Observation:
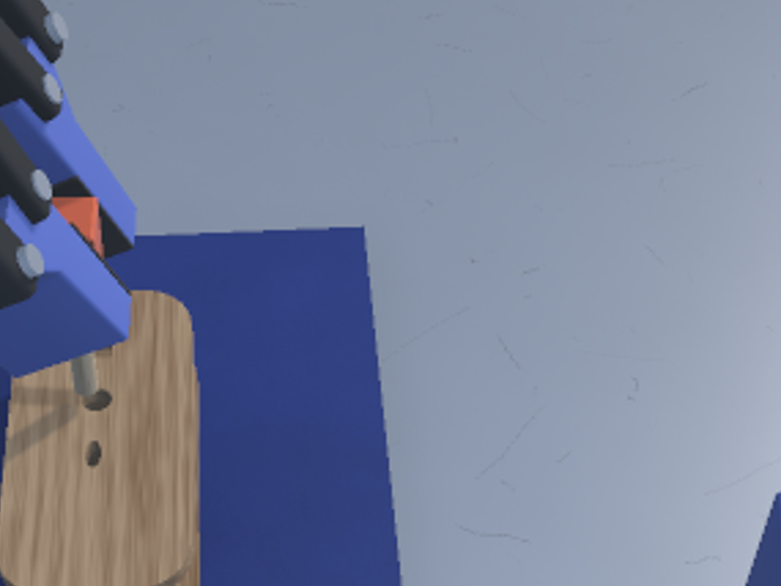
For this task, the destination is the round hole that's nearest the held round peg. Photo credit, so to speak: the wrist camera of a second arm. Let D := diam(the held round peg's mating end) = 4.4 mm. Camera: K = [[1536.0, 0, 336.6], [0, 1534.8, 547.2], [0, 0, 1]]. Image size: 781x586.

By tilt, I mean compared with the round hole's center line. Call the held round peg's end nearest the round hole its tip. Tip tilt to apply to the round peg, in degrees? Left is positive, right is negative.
-2°
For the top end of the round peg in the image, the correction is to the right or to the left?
left
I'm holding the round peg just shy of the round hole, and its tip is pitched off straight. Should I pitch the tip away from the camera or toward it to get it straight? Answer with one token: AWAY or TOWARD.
TOWARD
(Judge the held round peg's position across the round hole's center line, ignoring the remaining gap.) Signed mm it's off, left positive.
1.3 mm
